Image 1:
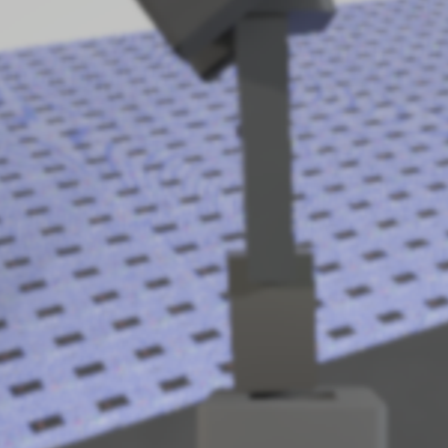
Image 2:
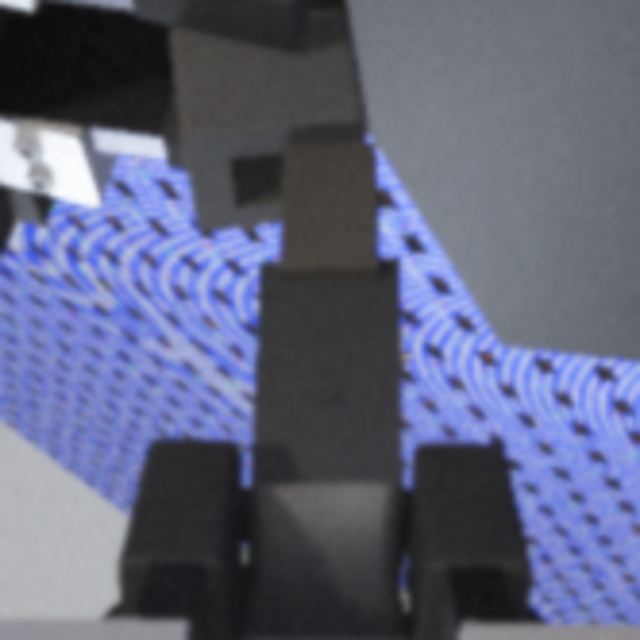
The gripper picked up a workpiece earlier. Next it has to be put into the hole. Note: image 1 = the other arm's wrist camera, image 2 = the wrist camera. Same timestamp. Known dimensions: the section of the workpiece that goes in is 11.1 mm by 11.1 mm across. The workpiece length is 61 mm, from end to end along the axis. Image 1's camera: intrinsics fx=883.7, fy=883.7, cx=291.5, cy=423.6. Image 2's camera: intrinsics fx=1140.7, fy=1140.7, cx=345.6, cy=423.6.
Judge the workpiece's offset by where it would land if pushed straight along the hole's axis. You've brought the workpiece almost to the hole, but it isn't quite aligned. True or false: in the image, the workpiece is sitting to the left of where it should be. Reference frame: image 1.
True

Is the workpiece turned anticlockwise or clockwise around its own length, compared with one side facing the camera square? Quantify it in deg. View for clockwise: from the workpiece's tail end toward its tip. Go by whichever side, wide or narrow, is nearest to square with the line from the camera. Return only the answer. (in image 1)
Anticlockwise, 3°

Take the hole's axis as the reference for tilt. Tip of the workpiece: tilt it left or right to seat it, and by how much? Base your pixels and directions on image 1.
Left by 2°

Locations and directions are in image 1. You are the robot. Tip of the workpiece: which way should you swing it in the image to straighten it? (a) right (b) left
b

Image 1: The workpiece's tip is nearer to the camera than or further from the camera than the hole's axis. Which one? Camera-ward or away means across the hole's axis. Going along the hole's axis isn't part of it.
Further

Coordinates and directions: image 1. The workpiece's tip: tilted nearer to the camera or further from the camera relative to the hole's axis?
Further

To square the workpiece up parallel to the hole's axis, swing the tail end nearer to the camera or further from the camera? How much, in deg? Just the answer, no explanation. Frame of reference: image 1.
Further, 8°

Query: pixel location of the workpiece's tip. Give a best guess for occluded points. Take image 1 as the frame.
x=273, y=381

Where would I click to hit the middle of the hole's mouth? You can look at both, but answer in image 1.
x=292, y=395

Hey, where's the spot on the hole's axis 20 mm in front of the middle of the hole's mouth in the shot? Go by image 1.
x=292, y=236

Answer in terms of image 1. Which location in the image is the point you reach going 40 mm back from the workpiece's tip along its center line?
x=260, y=65

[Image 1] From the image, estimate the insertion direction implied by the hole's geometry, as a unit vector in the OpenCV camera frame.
[0.00, 0.99, 0.13]

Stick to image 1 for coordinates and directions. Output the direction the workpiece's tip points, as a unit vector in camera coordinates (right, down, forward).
[0.03, 0.96, 0.27]

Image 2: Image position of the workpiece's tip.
x=332, y=170

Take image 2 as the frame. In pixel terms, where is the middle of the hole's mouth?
x=277, y=179

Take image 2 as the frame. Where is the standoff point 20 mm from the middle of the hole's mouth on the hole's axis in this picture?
x=296, y=321

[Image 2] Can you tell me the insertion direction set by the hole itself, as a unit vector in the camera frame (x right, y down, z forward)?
[-0.13, -0.92, 0.36]

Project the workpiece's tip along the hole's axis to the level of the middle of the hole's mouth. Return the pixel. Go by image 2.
x=331, y=162

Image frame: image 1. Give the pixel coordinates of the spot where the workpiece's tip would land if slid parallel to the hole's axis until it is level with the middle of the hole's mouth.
x=273, y=389
